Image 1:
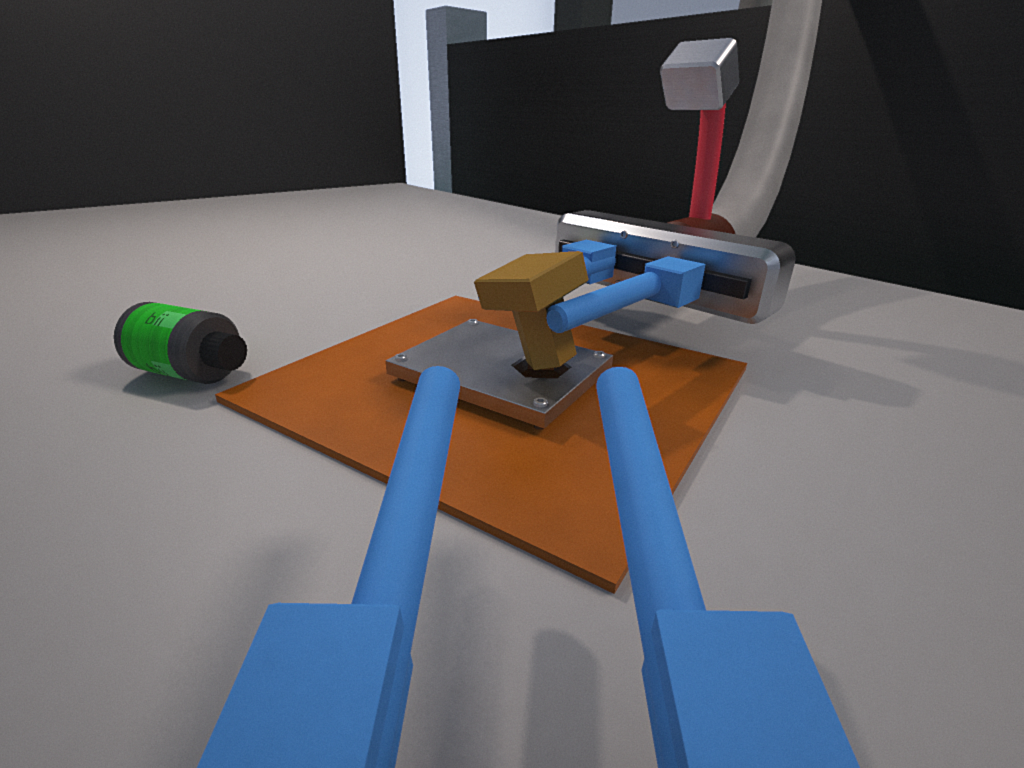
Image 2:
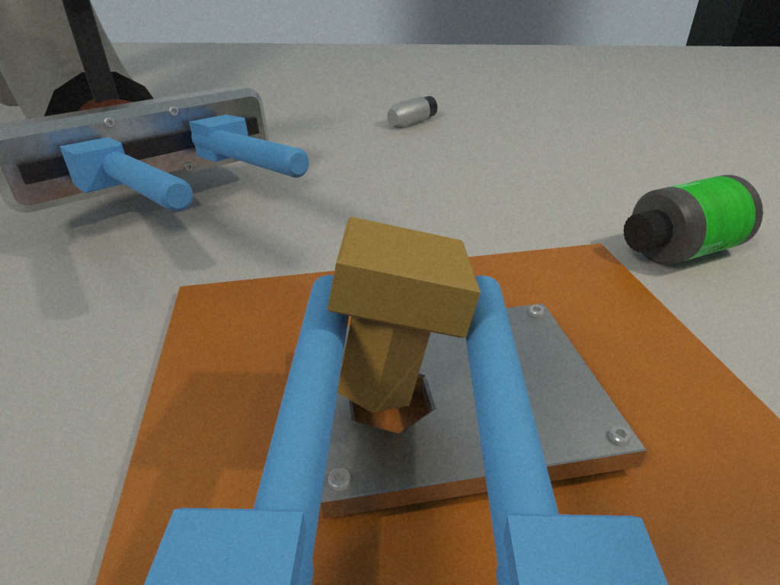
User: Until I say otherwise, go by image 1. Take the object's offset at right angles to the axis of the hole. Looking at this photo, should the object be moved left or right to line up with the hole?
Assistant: It should be moved left.
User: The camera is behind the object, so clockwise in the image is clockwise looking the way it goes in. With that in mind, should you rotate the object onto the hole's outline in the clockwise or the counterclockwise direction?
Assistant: Rotate it in the counterclockwise direction.
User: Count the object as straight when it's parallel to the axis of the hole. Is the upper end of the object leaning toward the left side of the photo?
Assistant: Yes
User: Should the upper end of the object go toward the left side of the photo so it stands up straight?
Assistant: No
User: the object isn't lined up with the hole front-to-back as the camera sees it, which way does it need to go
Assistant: back, away from the camera
